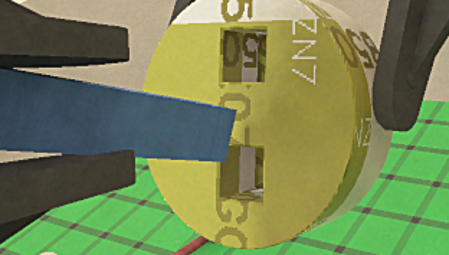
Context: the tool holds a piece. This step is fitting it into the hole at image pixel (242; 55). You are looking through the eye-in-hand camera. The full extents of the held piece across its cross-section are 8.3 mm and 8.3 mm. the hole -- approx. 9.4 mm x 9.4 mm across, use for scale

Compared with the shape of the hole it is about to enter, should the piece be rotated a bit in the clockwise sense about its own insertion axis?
No

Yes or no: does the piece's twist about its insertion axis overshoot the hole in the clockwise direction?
Yes

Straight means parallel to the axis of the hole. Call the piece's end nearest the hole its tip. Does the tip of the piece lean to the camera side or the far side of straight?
It leans to the camera side, by 3°.

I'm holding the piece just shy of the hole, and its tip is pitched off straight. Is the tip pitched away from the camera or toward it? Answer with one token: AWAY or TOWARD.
TOWARD

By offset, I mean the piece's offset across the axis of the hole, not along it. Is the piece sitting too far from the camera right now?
No

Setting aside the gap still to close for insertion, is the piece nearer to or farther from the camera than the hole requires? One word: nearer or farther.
nearer

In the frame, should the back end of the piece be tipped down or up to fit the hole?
down

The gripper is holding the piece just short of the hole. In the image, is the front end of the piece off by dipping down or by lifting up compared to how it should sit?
down

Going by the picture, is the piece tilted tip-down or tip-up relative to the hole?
tip-down

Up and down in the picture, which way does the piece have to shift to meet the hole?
Up

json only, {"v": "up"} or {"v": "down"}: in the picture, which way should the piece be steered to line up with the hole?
{"v": "up"}

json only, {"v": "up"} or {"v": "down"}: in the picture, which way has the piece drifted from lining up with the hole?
{"v": "down"}

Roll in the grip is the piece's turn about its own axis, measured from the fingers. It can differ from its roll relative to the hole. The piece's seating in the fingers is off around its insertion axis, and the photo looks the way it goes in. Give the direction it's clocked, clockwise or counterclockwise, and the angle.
clockwise, 12°
